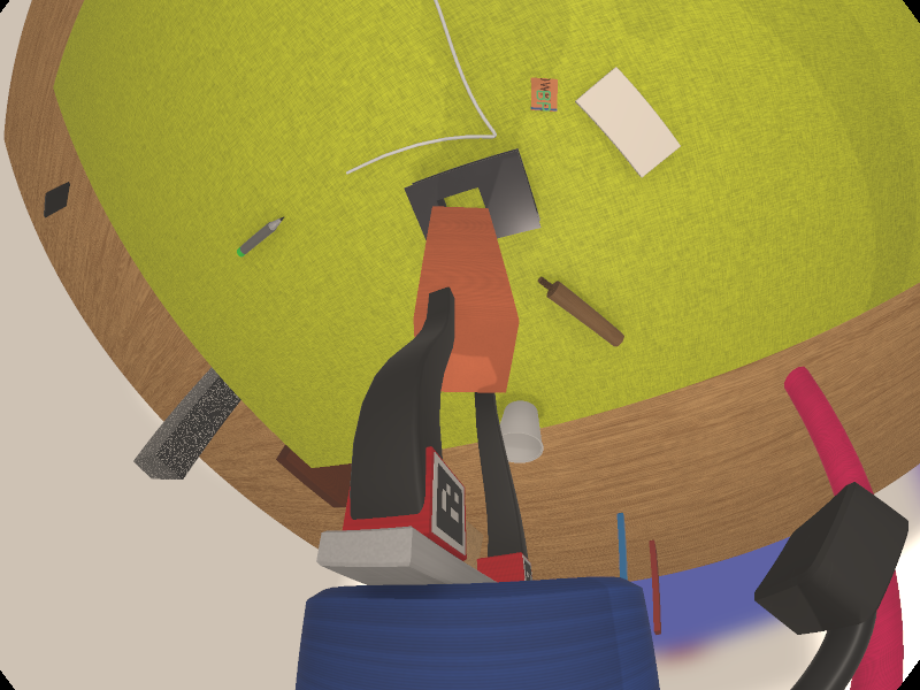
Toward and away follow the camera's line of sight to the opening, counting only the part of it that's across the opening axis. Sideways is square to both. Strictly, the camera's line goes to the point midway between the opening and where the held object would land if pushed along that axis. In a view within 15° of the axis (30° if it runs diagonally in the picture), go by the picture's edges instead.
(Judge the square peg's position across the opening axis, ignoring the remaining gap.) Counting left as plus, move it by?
4 mm
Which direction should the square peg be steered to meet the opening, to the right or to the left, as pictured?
It should be steered to the left.
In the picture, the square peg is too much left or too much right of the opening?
Too much right
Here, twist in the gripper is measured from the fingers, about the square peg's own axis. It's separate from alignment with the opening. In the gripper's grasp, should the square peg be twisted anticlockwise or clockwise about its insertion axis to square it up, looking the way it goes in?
Anticlockwise
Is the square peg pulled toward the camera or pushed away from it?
pulled
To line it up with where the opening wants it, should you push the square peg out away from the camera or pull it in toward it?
Push out
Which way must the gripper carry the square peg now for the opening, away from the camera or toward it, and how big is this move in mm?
Away from the camera, 5 mm.
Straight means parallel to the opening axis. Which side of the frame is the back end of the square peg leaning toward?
Right
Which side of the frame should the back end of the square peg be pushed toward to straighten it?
Left
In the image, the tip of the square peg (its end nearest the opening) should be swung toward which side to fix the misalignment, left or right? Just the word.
right
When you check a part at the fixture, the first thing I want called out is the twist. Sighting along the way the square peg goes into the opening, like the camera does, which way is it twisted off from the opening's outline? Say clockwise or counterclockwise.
clockwise
